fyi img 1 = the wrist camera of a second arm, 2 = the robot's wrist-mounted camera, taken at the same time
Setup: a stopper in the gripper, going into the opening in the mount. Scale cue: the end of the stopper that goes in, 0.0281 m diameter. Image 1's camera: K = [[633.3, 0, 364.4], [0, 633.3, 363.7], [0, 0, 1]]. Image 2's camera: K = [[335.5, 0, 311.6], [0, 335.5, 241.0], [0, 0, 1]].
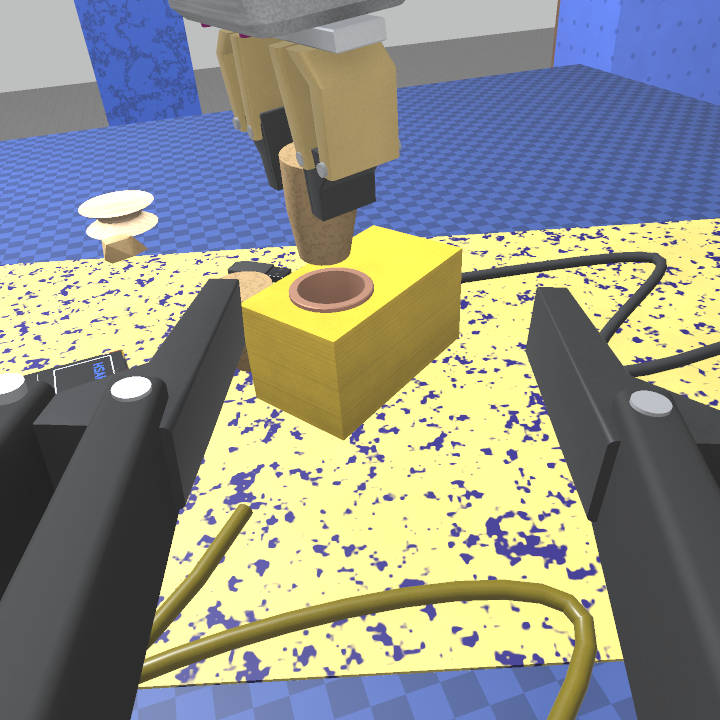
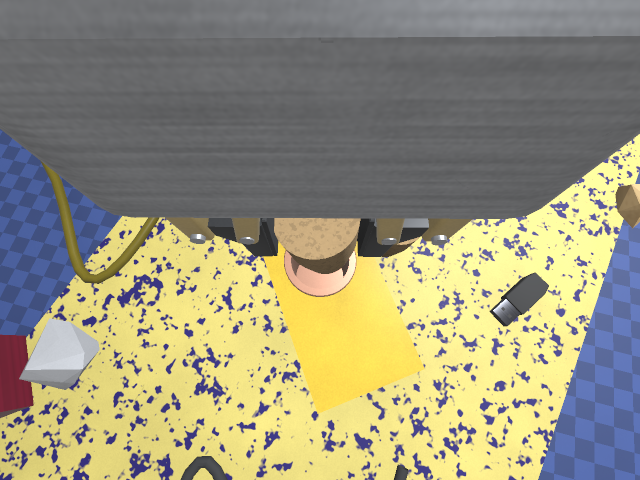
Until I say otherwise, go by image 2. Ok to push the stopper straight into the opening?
No. Tilt the stopper's top 6 degrees right, pivoting on its lower end. Move the stopper 2.4 mm left. Then slide it straight in.
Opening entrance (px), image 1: (331, 286)
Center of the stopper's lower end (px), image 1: (324, 252)
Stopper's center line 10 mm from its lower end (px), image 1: (323, 230)
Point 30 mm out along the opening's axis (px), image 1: (324, 220)
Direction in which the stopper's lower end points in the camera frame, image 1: [0.01, 0.76, 0.65]
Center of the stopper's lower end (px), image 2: (325, 251)
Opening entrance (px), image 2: (320, 259)
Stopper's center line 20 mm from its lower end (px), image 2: (321, 237)
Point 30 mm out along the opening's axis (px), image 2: (320, 241)
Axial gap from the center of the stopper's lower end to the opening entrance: 15.3 mm
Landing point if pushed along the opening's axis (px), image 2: (324, 259)
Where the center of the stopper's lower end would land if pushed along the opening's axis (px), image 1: (327, 284)
